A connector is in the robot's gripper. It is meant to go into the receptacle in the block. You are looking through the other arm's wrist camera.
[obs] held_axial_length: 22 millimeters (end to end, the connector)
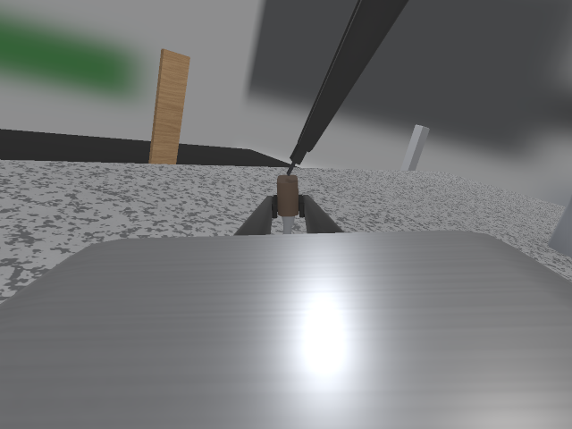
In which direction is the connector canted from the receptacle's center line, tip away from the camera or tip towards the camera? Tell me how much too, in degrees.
1° towards
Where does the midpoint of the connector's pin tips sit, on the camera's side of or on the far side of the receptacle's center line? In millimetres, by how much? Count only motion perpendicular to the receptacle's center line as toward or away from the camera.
Hard to tell from this view: somewhere between 0.0 mm and 11.0 mm to the far side. I'd look again from closer, or from another side.
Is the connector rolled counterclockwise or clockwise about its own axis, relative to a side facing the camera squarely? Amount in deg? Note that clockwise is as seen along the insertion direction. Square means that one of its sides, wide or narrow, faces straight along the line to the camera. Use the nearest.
Can't tell exactly from this view: probably between 31° clockwise and 19° counterclockwise. A closer look or another angle would help.
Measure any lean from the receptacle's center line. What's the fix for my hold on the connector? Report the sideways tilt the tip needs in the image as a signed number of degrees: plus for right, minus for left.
29°
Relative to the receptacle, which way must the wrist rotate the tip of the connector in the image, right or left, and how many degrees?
Right, 29 degrees
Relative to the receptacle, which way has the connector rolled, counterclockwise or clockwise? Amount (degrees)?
Can't tell exactly from this view: probably between 10° clockwise and 41° counterclockwise. I'd look again from closer, or from another side.
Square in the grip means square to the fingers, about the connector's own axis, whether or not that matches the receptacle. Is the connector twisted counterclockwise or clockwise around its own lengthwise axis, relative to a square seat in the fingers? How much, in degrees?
Can't tell exactly from this view: probably between 4° clockwise and 46° counterclockwise. I'd look again from closer, or from another side.
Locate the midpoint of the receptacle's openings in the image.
(287, 180)
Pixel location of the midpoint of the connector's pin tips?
(287, 174)
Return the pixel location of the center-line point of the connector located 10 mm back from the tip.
(297, 156)
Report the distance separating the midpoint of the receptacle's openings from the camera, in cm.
16.2 cm
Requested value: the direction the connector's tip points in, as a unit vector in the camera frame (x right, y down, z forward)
[-0.46, 0.85, 0.24]
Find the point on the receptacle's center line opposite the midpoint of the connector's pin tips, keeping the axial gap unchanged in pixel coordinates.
(287, 176)
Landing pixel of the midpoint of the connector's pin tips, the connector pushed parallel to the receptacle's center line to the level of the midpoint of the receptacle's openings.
(287, 178)
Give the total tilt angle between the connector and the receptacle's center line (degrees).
29
